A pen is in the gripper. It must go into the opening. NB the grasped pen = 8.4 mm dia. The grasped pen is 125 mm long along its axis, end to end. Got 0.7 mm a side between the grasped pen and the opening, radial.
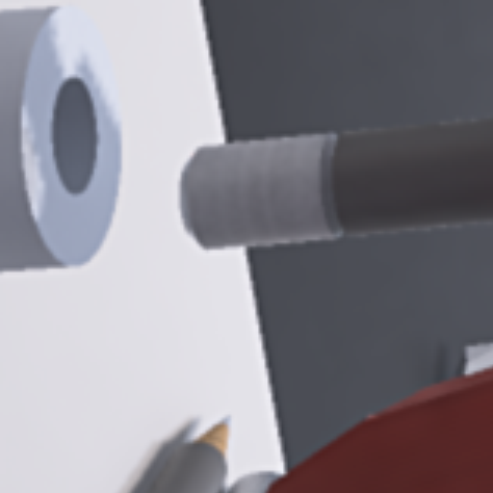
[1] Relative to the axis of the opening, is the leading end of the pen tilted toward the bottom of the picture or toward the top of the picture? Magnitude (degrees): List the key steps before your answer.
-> Leading end at [193, 199]
20 mm back along its center line: [438, 175]
If it were straight, that would be at [440, 181]
The difference has a component of 6.7 px toward the top of the picture
At about 12.41 px/mm, that's 6.7 / 12.41 = 0.5 mm
Its rear end leans asin(0.5 / 20) = 1° that way, so its leading end points toward the bottom of the picture
Answer: Down, 1 degree
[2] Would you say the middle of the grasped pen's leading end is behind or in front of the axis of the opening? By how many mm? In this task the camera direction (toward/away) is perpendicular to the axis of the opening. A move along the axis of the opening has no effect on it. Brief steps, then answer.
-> Leading end at [193, 199], opening at [75, 135]
Gap along the axis ≈ 9.7 mm
Pushed straight in, it lands at [73, 207]
Its miss has a component of 3.8 px toward the viewer
Scale that way ≈ 4.74 px/mm
Offset = 3.8 / 4.74 = 0.8 mm
Answer: In front, 0.8 mm
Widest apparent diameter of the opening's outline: 119 px
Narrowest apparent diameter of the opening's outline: 46 px
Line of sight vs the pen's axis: 70 degrees
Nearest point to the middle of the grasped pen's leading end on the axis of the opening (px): [194, 126]
